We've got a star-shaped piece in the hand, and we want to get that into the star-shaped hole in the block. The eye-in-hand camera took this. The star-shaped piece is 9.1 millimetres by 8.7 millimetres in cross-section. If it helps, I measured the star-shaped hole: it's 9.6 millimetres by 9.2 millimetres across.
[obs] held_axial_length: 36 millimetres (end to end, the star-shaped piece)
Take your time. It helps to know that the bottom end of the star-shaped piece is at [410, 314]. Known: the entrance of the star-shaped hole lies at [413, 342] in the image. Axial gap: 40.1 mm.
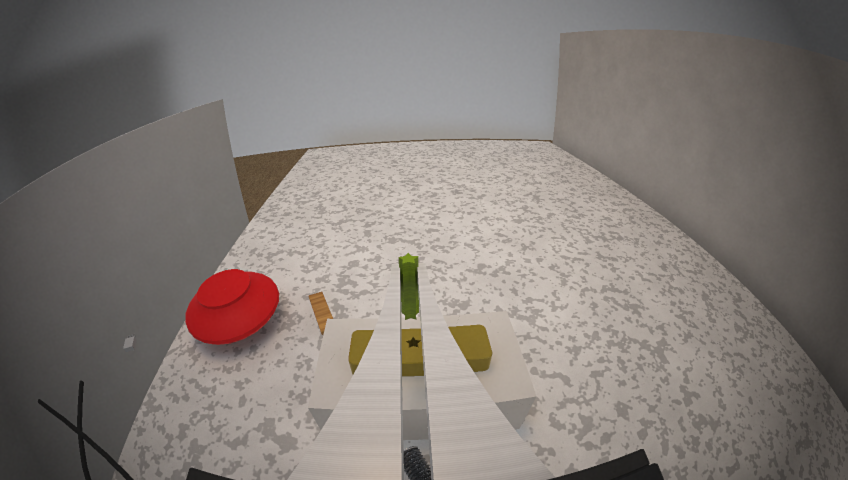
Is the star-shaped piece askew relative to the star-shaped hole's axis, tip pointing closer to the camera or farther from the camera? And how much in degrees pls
0°
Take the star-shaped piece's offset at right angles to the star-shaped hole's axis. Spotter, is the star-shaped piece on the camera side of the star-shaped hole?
Yes
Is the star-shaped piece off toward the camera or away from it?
toward
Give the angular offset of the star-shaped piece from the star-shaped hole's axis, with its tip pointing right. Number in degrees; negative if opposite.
0
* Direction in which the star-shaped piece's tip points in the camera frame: [0.02, 0.86, 0.50]
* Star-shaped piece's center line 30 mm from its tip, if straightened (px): [408, 268]
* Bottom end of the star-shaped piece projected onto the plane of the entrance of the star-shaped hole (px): [412, 360]
